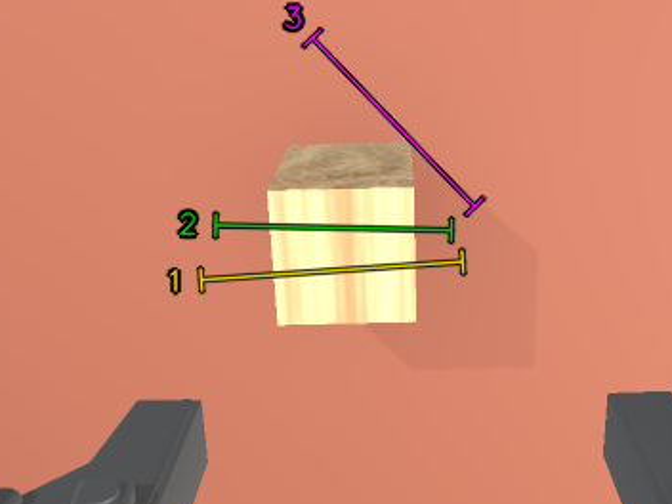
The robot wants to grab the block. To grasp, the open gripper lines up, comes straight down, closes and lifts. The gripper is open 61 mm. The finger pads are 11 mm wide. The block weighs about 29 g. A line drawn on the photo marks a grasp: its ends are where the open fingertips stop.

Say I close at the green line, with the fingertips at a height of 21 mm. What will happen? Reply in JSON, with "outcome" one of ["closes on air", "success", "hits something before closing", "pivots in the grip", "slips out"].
{"outcome": "success"}
